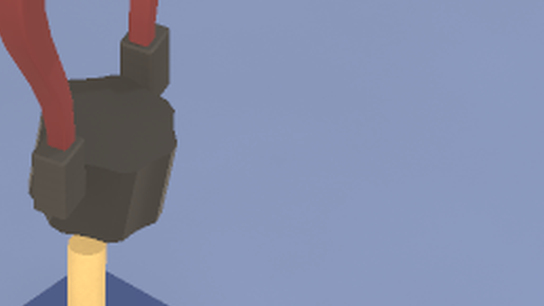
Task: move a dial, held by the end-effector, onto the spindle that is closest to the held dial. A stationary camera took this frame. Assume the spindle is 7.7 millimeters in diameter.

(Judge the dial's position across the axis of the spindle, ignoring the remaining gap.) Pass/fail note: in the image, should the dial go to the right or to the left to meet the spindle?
To the left

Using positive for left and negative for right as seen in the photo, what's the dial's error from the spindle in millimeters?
-1.6 mm

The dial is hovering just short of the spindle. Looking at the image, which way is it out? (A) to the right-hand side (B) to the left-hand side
A

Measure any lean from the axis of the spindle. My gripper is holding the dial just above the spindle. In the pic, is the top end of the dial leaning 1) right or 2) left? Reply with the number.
1

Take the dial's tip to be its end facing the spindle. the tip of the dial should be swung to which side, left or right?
right

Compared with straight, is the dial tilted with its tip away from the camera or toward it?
It's tilted with its tip away from the camera.

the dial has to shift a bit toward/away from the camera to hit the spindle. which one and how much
toward, 1.2 mm
